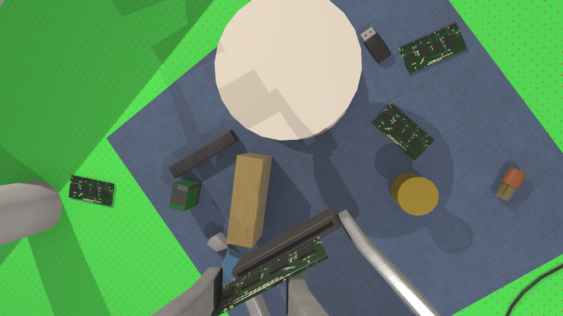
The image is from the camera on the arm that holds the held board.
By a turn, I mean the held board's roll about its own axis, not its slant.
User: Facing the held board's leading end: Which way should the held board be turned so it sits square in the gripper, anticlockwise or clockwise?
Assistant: anticlockwise
